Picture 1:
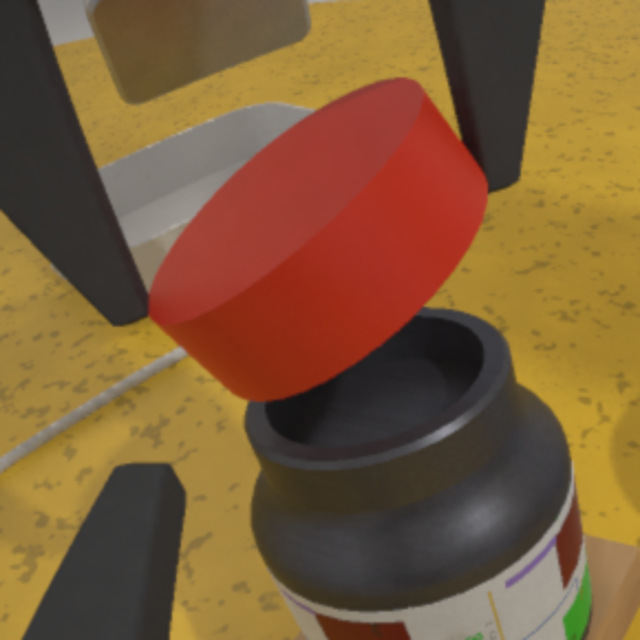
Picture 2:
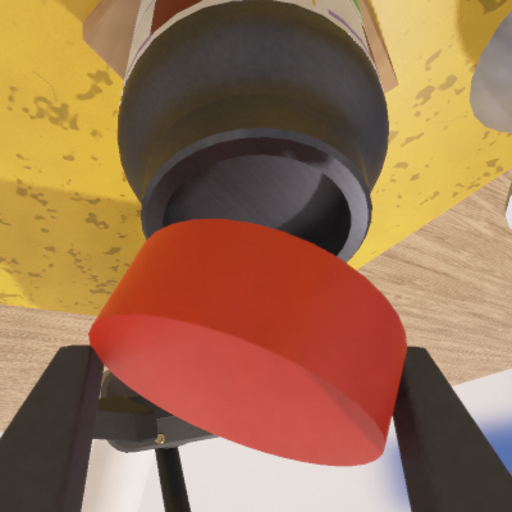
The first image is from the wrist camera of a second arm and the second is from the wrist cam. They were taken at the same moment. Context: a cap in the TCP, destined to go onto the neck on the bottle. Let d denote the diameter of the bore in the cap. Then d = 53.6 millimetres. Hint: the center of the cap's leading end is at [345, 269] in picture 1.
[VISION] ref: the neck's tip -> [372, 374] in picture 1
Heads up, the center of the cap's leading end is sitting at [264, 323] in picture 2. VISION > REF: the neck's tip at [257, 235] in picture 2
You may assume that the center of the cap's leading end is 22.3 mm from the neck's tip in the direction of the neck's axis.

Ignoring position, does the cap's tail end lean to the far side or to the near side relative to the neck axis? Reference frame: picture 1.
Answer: near side

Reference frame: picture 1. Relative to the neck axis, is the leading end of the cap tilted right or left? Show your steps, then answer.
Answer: Leading end at [345, 269]
10 mm back along its center line: [309, 228]
If it were straight, that would be at [329, 216]
The difference has a component of 22.5 px left
At about 6.1 px/mm, that's 22.5 / 6.1 = 3.7 mm
Its tail end leans asin(3.7 / 10) = 22° that way, so its leading end points right
Final answer: right

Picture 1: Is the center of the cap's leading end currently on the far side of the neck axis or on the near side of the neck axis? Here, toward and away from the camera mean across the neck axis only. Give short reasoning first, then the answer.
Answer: Picture 1: leading end at [345, 269], neck at [372, 374]
Picture 2: leading end at [264, 323], neck at [257, 235]
Let g be the gap along the axis, d the offset away from picture 1's camera, and s the offset to the right in picture 1
s ≈ 1.1 mm
In picture 1 it looks 18.5 mm out along the axis: 0.87 g + 0.5 d = 18.5
In picture 2 it looks 17.6 mm out along the axis: 0.74 g - 0.66 d + 0.12 s = 17.6
Solving: g = 22.2 mm, d = -1.6 mm
Final answer: near side
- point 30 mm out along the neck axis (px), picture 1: [325, 228]
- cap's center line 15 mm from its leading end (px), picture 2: [238, 386]
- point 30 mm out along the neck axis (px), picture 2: [262, 353]
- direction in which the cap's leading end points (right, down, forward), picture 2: [0.34, -0.83, 0.43]
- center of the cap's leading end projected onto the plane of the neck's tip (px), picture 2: [260, 241]
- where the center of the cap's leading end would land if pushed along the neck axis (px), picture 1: [379, 376]

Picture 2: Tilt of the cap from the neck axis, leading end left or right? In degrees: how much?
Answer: right, 22°

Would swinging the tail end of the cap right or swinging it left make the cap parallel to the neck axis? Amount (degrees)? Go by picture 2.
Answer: right, 22°
